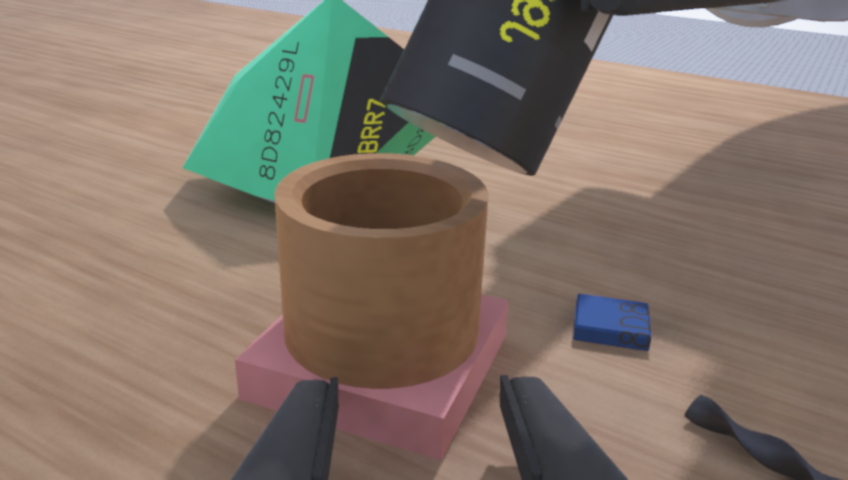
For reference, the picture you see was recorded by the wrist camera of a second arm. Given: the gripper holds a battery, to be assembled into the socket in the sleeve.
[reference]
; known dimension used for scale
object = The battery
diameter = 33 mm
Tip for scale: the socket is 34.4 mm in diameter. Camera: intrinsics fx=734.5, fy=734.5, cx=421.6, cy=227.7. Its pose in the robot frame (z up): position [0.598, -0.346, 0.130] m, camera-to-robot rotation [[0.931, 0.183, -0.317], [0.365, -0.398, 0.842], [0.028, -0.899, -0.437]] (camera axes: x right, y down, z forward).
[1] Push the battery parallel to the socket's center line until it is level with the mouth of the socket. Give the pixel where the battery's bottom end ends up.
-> (452, 211)
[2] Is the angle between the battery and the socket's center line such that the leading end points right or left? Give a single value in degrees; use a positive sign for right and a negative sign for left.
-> -24
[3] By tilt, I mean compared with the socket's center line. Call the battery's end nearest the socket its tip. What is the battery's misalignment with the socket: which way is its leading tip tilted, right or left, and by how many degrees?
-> Left, 24 degrees
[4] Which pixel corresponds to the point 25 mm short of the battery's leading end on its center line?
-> (513, 21)
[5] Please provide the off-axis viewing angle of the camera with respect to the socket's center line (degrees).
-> 67 deg
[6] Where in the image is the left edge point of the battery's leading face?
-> (379, 102)
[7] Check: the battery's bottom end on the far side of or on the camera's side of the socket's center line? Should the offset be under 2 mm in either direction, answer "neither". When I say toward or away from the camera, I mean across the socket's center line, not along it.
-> Camera's side
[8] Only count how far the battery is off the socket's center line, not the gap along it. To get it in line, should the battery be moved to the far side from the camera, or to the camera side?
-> To the far side from the camera, 9.9 mm.
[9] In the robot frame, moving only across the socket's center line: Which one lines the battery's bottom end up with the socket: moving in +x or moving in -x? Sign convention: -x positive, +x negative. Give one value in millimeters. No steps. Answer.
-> +17.2
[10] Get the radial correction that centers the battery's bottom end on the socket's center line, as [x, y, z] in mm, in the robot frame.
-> [-17.2, 3.9, 0.0]
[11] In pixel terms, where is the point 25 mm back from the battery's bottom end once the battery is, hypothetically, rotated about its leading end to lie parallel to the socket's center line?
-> (463, 5)
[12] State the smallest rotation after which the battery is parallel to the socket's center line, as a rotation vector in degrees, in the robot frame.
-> [29, -15, 0]
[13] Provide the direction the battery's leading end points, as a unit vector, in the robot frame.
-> [-0.25, -0.48, -0.84]
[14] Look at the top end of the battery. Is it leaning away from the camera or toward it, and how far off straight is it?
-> Away from the camera, 23 degrees
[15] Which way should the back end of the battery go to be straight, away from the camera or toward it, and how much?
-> Toward the camera, 23 degrees.
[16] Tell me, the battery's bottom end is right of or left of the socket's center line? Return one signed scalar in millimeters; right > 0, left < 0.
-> +14.7
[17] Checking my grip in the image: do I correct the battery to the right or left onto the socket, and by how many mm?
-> Left, 14.7 mm
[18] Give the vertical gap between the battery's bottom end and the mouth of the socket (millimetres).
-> 15.1 mm
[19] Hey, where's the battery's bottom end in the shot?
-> (456, 140)
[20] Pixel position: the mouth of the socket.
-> (382, 190)
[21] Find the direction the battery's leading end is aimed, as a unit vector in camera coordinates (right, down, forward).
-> [-0.44, 0.90, 0.04]
